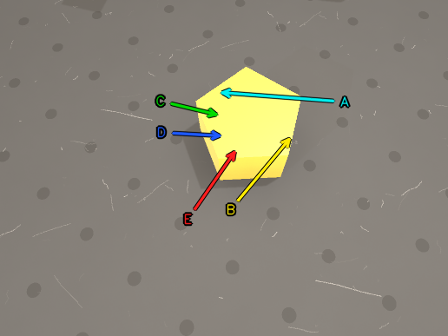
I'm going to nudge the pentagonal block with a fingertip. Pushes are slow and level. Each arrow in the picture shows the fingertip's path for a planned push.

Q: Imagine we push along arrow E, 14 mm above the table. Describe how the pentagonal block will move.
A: It slides along with almost no turn.
